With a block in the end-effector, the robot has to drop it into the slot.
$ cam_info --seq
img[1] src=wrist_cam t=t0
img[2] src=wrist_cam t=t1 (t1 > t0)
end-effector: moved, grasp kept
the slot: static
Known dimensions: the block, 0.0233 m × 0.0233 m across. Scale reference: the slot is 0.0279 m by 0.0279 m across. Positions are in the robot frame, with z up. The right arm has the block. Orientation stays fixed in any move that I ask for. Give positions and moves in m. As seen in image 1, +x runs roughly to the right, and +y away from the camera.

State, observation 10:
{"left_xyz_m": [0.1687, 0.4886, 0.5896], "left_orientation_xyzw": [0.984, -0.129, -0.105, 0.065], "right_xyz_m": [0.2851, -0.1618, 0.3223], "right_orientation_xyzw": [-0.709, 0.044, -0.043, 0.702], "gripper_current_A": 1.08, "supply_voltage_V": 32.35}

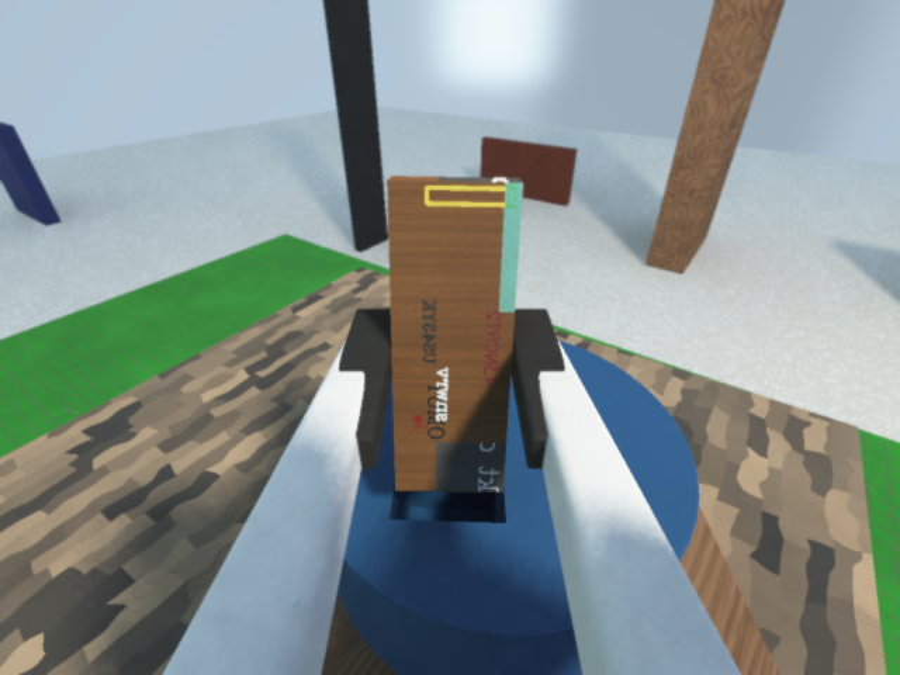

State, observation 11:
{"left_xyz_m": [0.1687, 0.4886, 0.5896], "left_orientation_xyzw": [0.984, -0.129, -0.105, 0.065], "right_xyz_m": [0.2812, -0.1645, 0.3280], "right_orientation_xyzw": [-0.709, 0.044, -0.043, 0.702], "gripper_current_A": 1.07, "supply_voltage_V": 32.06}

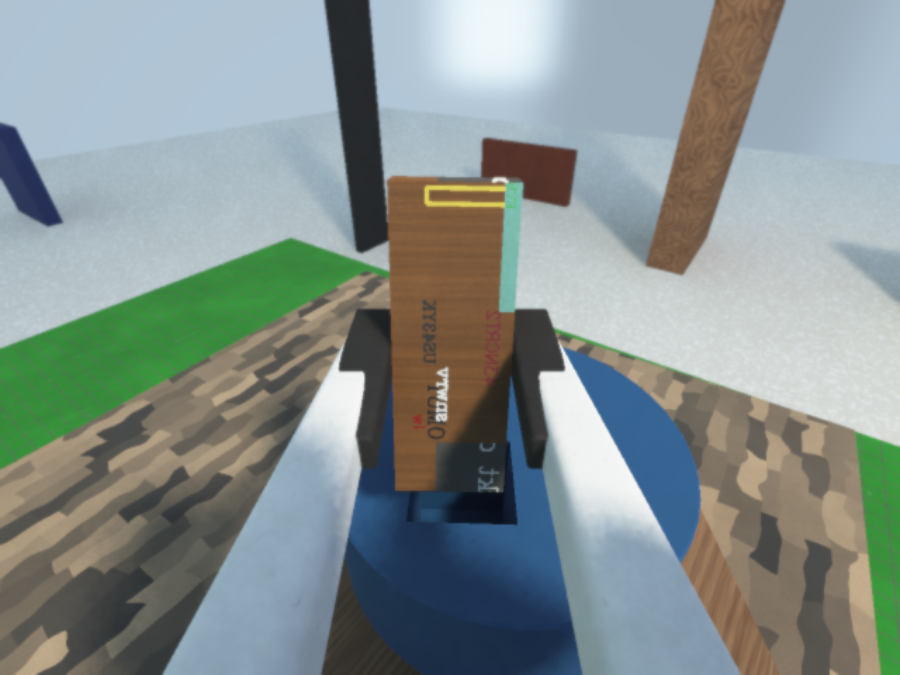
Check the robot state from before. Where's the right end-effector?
[0.2812, -0.1645, 0.3280]

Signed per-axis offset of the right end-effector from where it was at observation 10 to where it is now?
[-0.0039, -0.0027, 0.0057]
